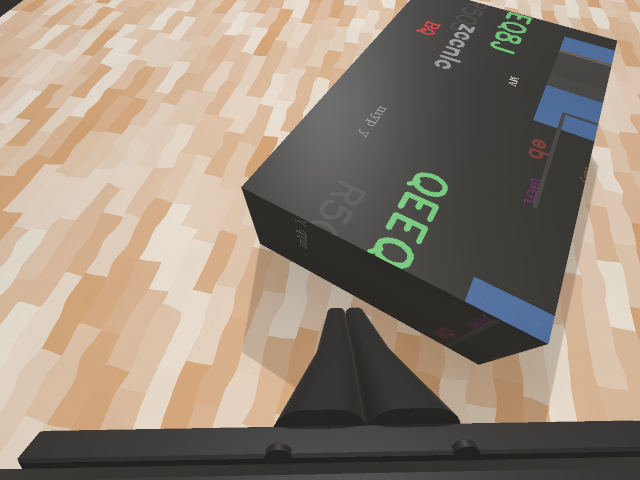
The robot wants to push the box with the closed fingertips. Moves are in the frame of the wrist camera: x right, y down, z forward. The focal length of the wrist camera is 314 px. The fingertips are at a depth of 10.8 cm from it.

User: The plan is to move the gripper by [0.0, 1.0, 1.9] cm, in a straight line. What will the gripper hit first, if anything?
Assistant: Nothing
